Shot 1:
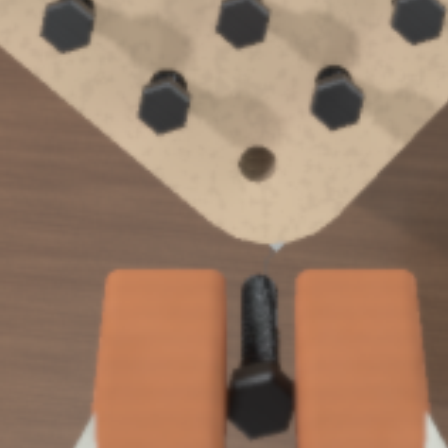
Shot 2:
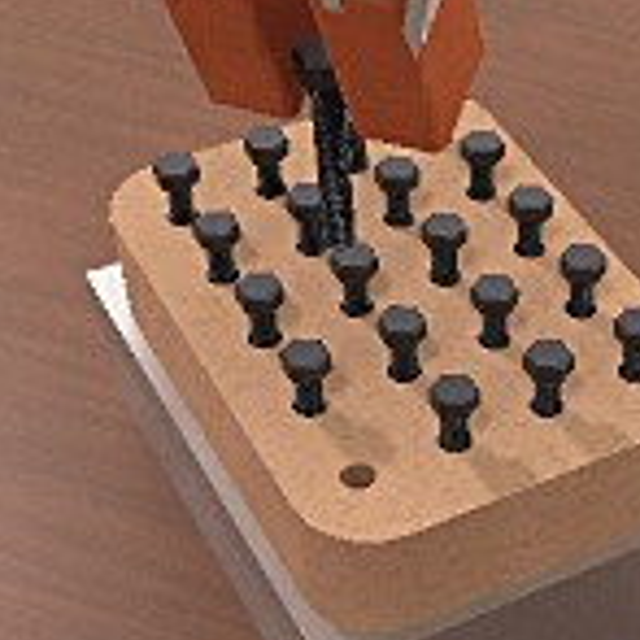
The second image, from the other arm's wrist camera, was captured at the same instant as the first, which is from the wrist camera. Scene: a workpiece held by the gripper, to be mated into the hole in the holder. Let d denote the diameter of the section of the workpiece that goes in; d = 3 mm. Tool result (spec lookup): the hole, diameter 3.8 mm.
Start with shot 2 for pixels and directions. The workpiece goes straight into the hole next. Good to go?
Yes. It's lined up and straight, so slide it straight in.
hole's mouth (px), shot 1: x=257, y=164
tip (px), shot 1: x=259, y=290
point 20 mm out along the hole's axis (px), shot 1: x=258, y=236
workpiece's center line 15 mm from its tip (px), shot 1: x=260, y=374
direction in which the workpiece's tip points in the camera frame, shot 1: [-0.01, -0.26, 0.97]
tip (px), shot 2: x=339, y=240
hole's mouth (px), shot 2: x=358, y=476
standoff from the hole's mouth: 31.5 mm
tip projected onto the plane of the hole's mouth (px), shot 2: x=357, y=477
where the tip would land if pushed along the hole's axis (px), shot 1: x=257, y=165
